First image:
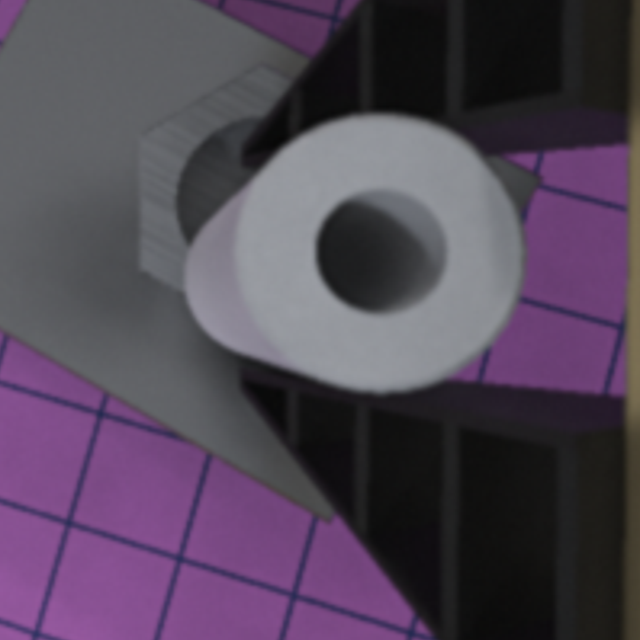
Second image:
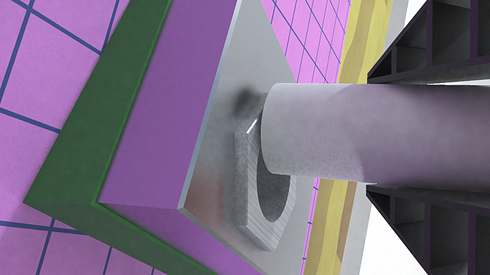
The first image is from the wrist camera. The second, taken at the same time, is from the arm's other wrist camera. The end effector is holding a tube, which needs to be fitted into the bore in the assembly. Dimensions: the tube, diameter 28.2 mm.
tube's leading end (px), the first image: [264, 277]
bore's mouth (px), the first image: [262, 201]
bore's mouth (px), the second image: [275, 172]
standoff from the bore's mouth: 0.8 mm
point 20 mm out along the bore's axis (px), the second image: [339, 175]
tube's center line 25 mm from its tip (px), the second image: [359, 132]
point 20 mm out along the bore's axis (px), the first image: [283, 192]
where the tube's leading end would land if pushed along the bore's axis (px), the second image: [275, 128]
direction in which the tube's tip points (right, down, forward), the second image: [-0.91, -0.06, 0.41]

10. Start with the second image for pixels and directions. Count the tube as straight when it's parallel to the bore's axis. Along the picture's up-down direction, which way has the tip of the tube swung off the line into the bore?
Upward
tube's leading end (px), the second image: [277, 128]

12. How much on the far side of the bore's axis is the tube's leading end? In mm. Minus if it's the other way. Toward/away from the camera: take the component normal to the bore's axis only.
-0.9
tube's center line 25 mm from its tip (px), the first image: [291, 271]
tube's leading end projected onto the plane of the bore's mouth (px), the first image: [264, 277]
